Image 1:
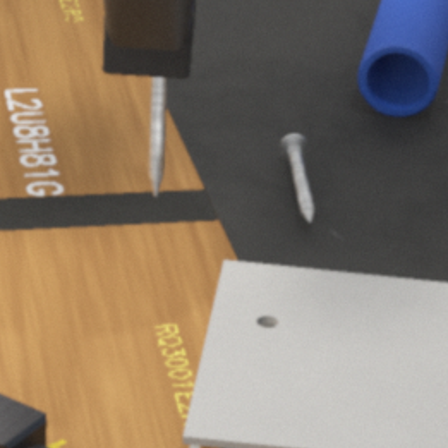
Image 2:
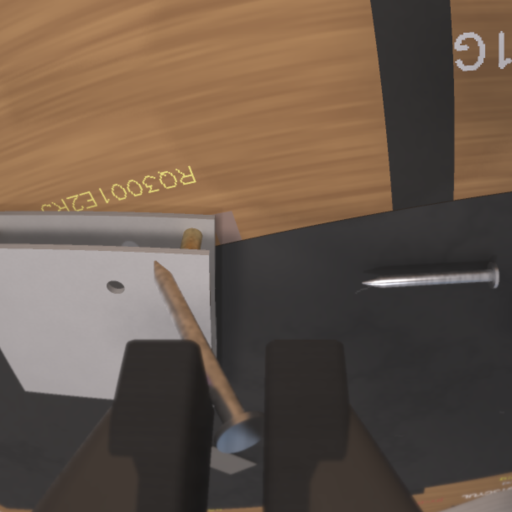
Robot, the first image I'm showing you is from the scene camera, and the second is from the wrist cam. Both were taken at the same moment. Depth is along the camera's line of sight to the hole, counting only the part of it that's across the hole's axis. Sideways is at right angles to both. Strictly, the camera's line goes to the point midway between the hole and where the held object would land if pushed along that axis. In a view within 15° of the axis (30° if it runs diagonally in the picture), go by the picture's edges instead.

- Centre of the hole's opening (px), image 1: (267,321)
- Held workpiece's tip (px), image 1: (155,196)
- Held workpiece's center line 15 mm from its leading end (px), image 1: (157,127)
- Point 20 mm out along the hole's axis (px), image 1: (273,240)
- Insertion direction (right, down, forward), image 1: [-0.09, 0.89, 0.45]
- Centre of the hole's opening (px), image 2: (115,287)
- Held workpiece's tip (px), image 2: (155,261)
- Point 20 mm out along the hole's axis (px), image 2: (96,352)
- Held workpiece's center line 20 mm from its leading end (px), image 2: (193,338)
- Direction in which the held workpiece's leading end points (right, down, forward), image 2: [-0.46, -0.66, 0.59]
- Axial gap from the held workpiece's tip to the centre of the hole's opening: 18.6 mm
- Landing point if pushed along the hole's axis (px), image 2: (171,200)
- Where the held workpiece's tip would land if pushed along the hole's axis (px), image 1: (152,270)
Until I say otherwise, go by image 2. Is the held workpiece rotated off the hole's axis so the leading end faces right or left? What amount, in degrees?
23.8° left
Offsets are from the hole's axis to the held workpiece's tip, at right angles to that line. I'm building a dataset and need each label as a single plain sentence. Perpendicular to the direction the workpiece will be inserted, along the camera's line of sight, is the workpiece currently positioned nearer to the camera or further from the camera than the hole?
It is positioned nearer to the camera.
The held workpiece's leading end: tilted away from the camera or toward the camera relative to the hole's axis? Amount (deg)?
13.6° away
